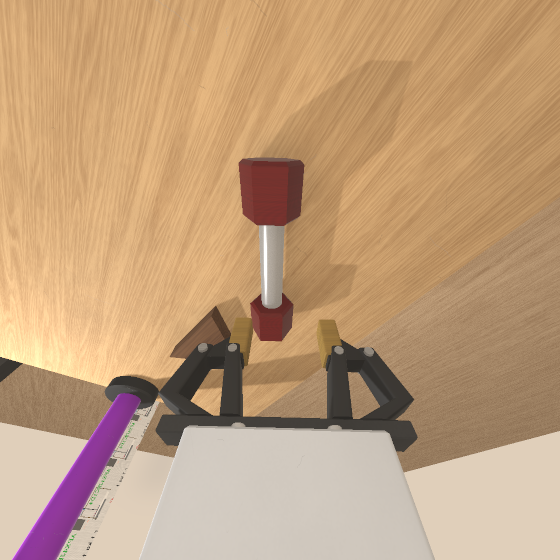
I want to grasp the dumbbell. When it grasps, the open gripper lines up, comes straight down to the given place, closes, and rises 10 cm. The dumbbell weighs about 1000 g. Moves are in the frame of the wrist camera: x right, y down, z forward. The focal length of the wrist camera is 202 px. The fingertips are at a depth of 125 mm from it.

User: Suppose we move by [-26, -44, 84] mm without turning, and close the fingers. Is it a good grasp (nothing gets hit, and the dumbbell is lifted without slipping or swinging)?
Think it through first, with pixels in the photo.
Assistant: Open fingertips: [238, 264] and [276, 265]
Their height above the table: 26 mm
Way in: a finger hits the dumbbell at [277, 263].
Answer: No.

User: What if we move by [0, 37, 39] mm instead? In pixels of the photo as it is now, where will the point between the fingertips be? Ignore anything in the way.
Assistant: [283, 360]

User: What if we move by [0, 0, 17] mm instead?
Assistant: [284, 320]

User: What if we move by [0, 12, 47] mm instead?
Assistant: [283, 327]

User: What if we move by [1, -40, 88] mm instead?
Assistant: [283, 269]
